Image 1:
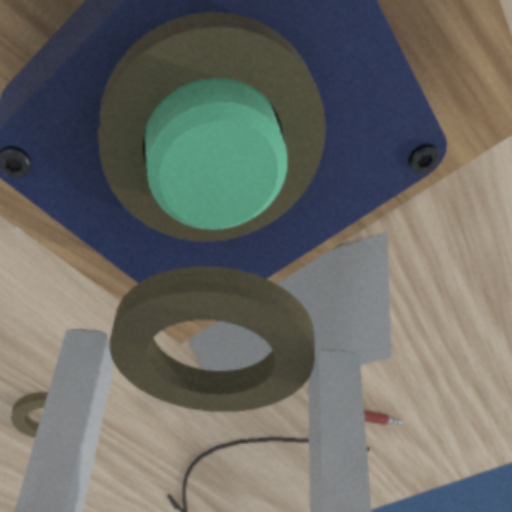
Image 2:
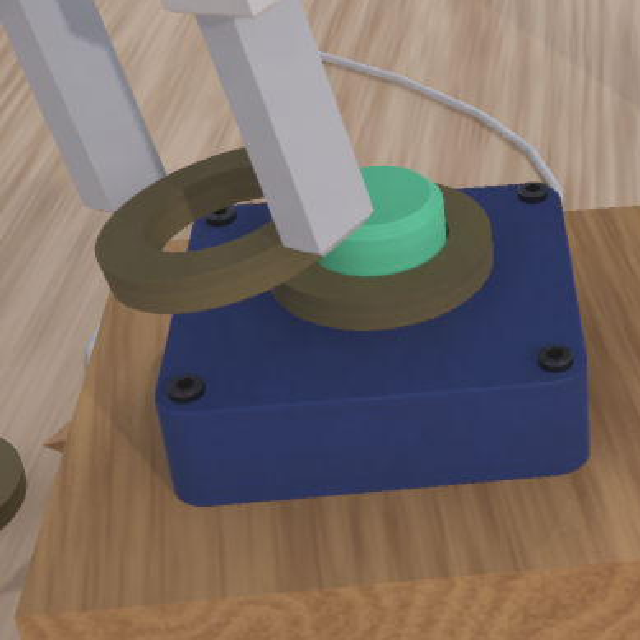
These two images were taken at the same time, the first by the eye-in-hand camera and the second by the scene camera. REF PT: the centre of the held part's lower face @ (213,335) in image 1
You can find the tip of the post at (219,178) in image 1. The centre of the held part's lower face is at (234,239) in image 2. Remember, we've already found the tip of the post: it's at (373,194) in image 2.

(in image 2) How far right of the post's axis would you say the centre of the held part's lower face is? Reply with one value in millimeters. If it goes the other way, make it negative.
-24.4
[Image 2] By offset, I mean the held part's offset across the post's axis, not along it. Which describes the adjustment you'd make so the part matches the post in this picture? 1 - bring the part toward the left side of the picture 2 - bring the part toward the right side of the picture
2
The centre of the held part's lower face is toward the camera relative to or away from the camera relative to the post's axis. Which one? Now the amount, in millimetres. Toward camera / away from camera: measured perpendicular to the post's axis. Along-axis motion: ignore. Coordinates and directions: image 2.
21.2 mm toward
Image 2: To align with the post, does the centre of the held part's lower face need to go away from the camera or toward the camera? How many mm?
21.2 mm away
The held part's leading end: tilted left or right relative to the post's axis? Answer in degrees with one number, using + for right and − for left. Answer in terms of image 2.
11
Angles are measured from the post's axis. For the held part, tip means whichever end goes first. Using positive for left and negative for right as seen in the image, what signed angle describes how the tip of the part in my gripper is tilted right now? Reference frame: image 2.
-11°
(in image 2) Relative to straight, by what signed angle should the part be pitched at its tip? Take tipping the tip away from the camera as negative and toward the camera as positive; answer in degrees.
-4°
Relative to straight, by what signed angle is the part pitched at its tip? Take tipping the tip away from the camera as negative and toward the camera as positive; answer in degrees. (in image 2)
+4°
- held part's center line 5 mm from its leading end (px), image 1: (211,355)
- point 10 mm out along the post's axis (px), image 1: (225,212)
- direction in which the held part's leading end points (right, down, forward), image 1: [0.08, -0.83, 0.56]
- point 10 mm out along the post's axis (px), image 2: (367,146)
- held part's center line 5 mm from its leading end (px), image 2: (223,214)
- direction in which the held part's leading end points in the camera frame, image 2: [0.22, 0.85, 0.48]
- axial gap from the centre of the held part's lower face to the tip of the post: 7.7 mm
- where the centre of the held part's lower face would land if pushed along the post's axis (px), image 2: (240,278)
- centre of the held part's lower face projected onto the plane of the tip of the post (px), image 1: (210,309)
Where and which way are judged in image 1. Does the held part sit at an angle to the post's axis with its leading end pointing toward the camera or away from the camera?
toward
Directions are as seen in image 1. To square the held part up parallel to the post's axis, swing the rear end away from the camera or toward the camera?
toward
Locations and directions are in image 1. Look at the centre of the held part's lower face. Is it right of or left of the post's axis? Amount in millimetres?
5.9 mm left
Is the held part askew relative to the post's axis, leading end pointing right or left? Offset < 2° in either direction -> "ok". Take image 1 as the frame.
right
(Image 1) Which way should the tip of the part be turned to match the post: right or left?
Left
